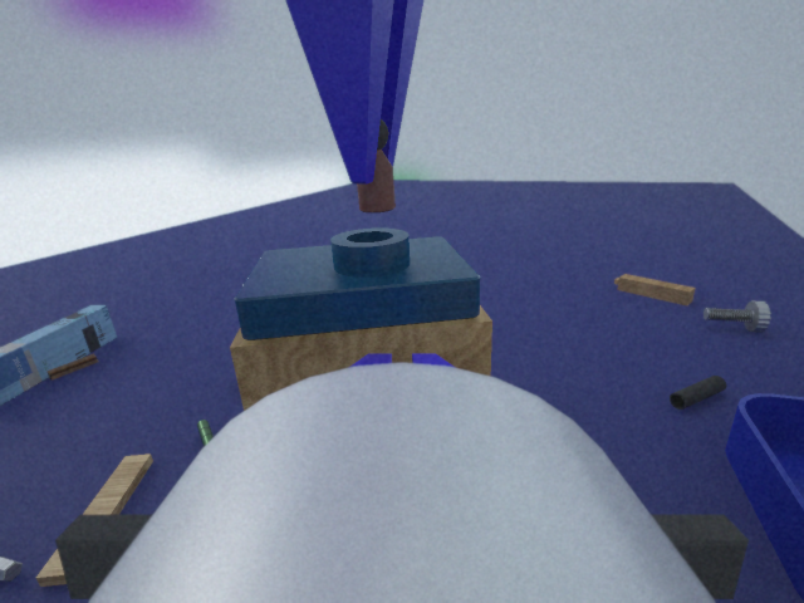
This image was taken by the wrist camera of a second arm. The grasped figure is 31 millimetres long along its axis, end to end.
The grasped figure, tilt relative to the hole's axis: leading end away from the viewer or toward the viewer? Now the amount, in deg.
away, 2°
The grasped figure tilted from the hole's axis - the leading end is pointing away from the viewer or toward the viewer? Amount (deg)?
away, 2°
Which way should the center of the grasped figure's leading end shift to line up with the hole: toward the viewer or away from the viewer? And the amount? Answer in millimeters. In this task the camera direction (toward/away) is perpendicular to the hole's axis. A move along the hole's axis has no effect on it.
toward, 3.1 mm
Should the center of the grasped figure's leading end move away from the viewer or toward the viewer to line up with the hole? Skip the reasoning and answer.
toward
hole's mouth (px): (369, 236)
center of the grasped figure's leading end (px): (377, 209)
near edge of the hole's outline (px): (370, 242)
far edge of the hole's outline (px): (369, 231)
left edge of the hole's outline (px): (346, 238)
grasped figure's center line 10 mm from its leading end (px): (375, 181)
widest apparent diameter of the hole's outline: 47 px
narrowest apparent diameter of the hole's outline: 11 px
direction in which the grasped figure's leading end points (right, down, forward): [0.06, 0.91, 0.41]
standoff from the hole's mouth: 9.3 mm
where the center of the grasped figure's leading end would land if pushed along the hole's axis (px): (379, 234)
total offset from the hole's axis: 4.7 mm
